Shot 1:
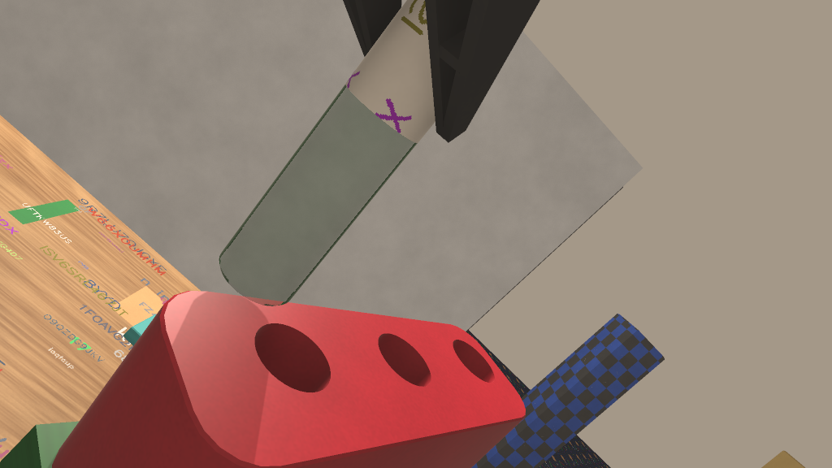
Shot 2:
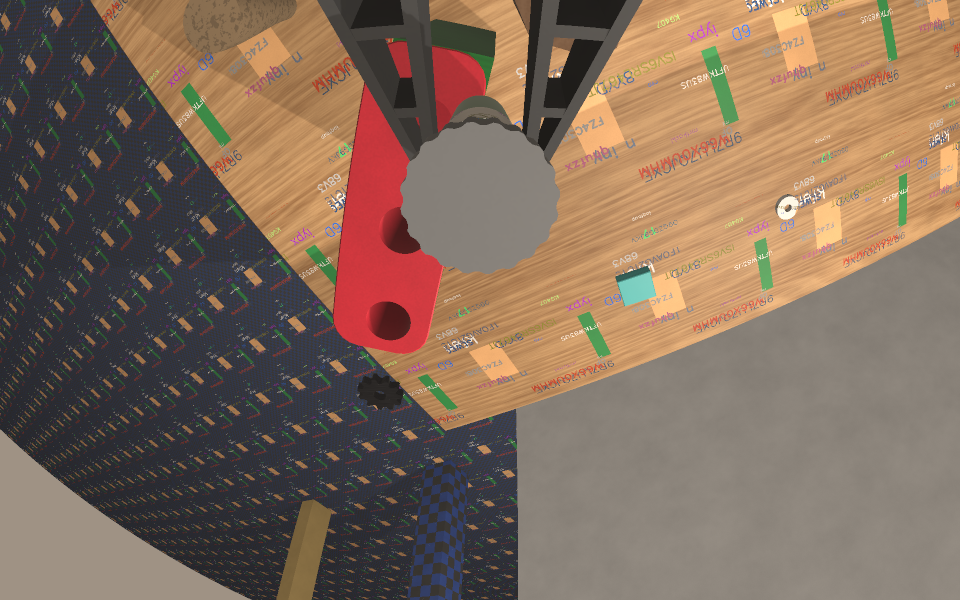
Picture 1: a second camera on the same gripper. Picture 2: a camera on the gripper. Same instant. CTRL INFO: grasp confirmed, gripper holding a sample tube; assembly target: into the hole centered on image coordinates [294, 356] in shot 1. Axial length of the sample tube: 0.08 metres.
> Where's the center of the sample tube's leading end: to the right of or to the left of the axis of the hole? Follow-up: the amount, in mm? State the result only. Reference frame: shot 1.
Left, 14.6 mm
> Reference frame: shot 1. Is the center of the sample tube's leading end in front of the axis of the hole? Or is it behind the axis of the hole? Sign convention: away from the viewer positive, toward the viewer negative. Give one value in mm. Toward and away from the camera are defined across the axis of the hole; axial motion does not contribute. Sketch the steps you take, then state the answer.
Tip at [254, 279], hole at [294, 356]
Gap along the axis ≈ 3.7 mm
Pushed straight in, it lands at [243, 293]
Its miss has a component of 20.3 px away from the viewer
Scale that way ≈ 3.03 px/mm
Offset = 20.3 / 3.03 = 6.7 mm
=> 6.7
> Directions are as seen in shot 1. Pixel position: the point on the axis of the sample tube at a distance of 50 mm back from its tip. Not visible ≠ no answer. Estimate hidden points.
[421, 63]
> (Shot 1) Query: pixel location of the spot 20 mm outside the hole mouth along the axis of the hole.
[360, 278]
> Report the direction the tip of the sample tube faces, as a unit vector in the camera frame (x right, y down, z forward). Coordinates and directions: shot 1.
[-0.63, 0.73, 0.25]
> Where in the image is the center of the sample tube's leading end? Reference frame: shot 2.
[479, 121]
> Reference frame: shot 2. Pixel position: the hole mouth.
[425, 124]
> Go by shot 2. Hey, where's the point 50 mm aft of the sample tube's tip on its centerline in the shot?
[479, 154]
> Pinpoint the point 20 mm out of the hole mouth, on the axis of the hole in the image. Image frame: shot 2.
[416, 133]
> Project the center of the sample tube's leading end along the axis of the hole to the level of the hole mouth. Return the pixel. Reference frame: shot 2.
[479, 120]
